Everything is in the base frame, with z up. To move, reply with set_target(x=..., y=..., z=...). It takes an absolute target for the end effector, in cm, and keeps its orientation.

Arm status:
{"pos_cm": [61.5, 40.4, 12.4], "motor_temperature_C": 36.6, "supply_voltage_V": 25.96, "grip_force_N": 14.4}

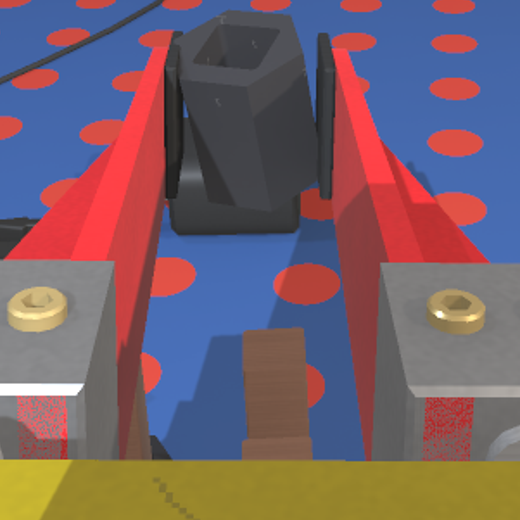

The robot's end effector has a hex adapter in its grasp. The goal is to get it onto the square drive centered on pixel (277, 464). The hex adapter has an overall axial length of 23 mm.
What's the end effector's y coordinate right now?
40.4 cm
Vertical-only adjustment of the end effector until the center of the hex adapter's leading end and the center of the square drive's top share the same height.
set_target(x=61.5, y=40.4, z=9.7)
